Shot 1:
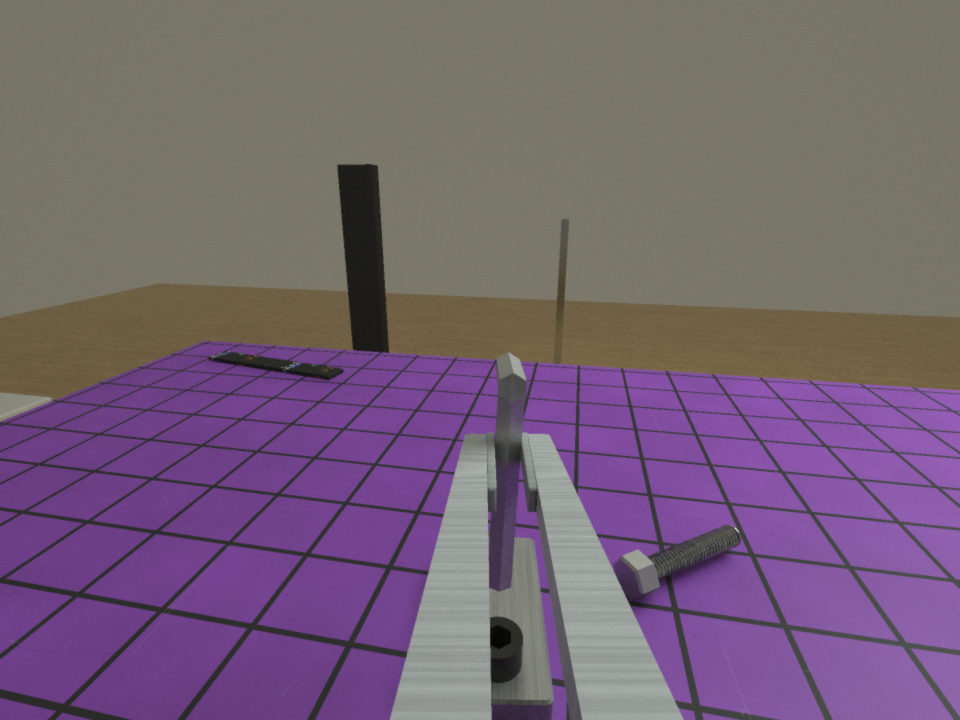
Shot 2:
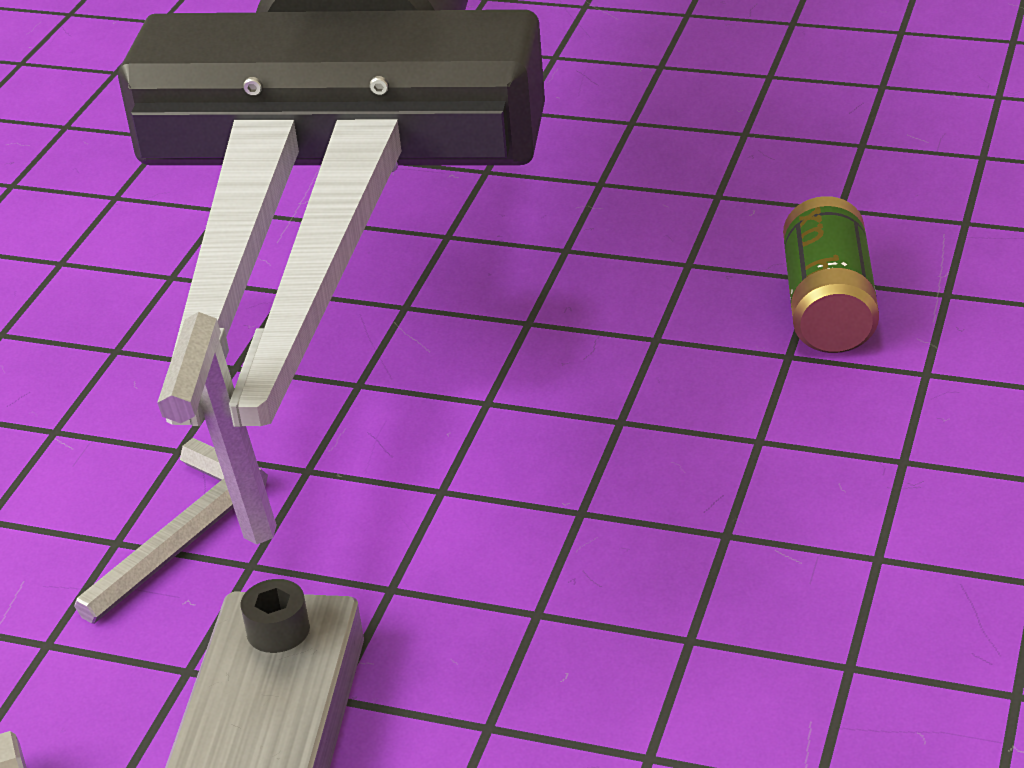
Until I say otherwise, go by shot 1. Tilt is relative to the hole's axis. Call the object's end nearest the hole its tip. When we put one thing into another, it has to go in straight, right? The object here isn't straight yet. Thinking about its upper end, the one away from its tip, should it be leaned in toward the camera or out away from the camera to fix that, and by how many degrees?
In toward the camera, 6 degrees.
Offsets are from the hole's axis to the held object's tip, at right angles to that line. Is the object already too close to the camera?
Yes
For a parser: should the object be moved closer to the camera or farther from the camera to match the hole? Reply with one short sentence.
It should be moved farther from the camera.
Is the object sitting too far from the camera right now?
No
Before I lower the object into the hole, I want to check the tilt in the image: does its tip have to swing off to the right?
Yes
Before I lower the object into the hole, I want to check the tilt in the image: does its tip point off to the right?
No
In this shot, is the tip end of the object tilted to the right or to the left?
It's tilted to the left.
